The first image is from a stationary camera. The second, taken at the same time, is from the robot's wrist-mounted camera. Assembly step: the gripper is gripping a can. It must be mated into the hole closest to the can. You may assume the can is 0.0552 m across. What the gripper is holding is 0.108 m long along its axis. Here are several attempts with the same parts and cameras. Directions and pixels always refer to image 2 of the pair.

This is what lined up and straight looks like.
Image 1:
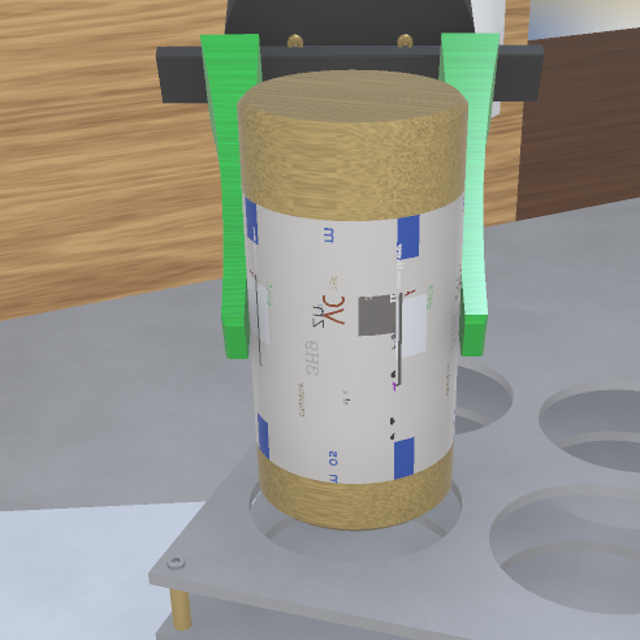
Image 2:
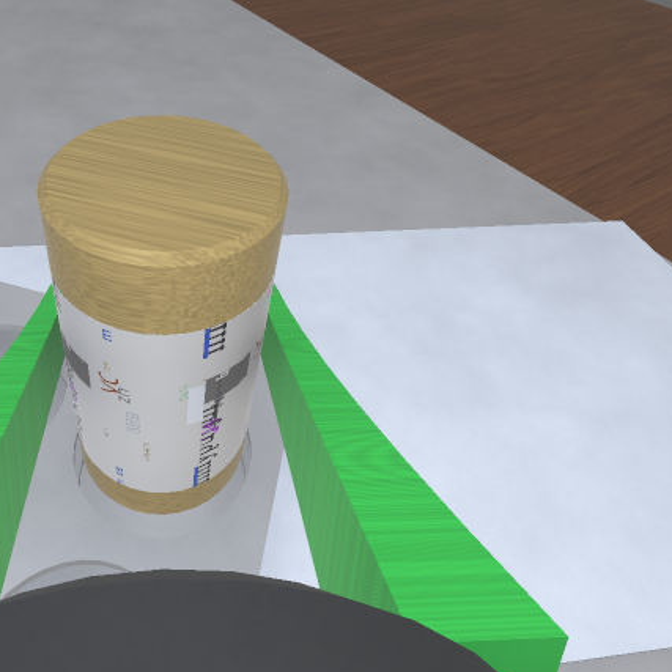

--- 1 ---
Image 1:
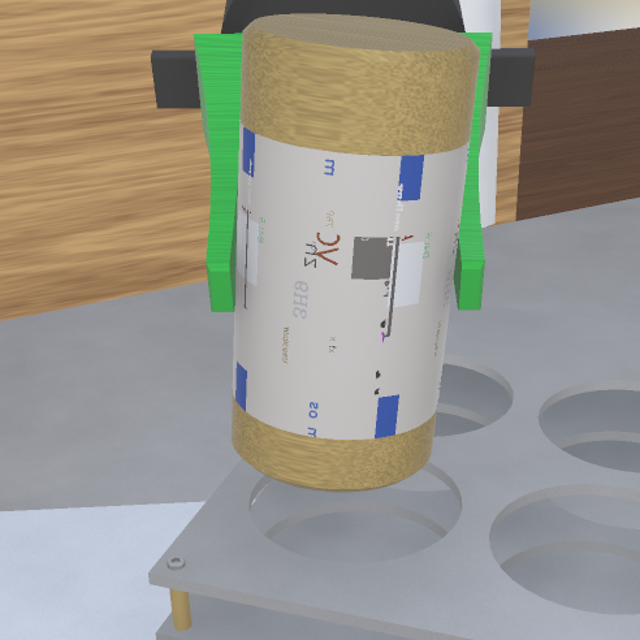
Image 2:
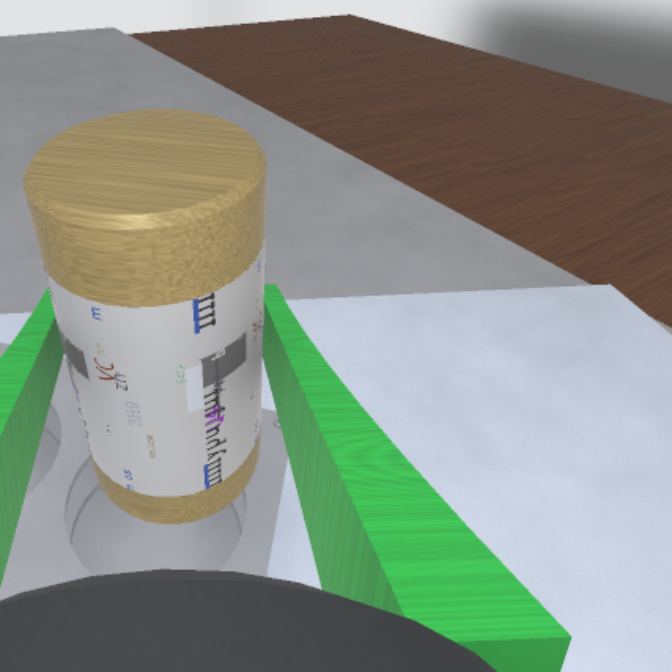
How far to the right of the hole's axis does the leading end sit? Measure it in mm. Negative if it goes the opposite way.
6.5
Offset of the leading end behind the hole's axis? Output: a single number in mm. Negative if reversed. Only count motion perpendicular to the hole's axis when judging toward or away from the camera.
5.5
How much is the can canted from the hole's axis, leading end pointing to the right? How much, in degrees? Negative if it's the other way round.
5
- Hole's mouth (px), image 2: (156, 499)

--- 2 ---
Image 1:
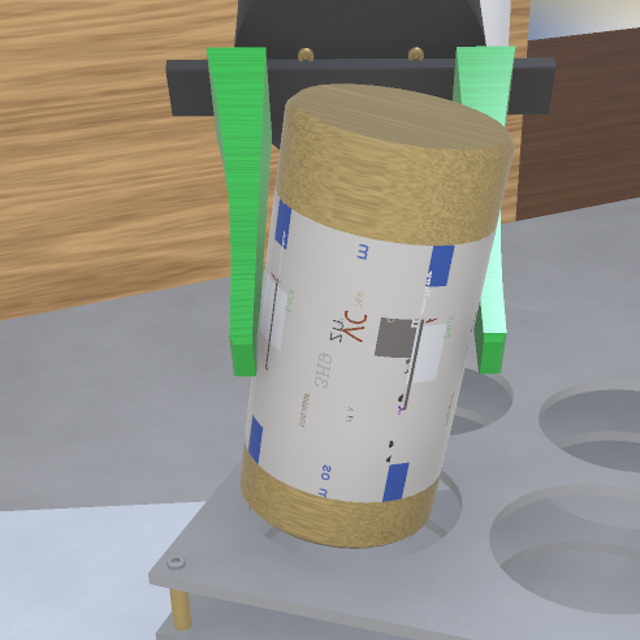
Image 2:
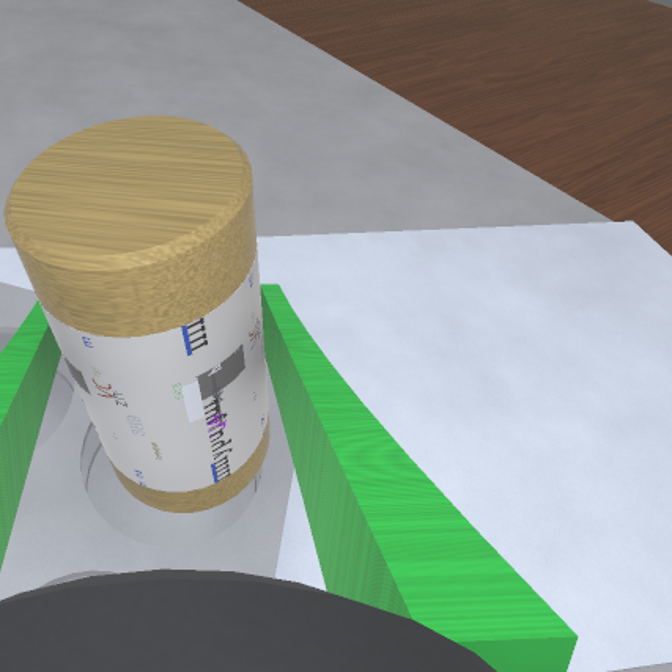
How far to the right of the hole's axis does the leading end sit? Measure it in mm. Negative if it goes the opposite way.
5.4
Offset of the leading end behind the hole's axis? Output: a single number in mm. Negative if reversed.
4.3
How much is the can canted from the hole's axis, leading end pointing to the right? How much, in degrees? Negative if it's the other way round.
9
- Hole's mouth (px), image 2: (172, 449)

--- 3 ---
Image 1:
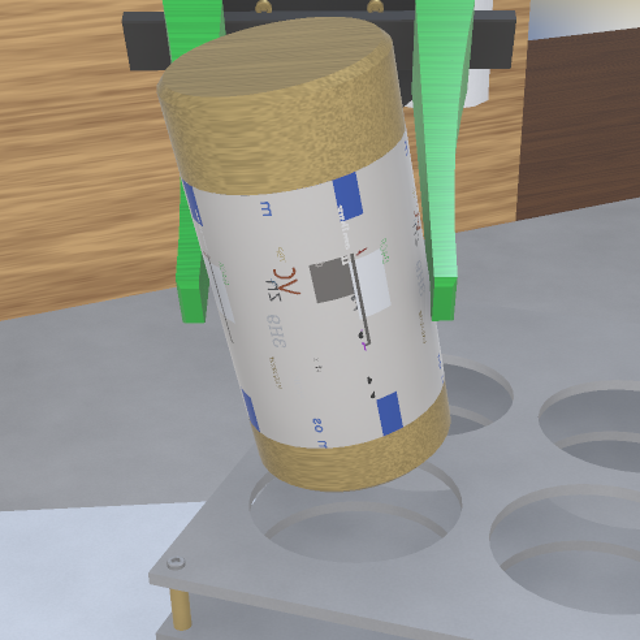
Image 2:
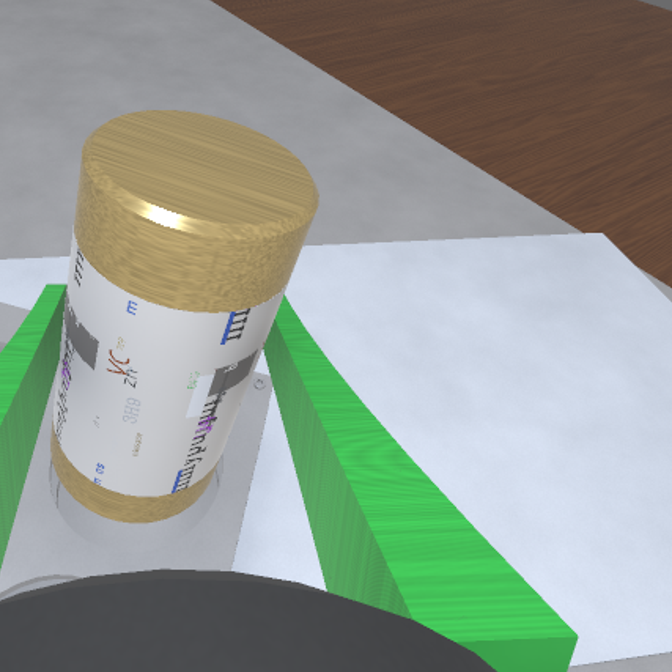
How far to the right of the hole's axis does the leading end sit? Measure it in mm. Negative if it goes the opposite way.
-0.4
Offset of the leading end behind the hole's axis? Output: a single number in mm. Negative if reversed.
-4.3
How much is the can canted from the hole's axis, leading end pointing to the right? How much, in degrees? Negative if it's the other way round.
-10
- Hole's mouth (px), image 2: (137, 459)
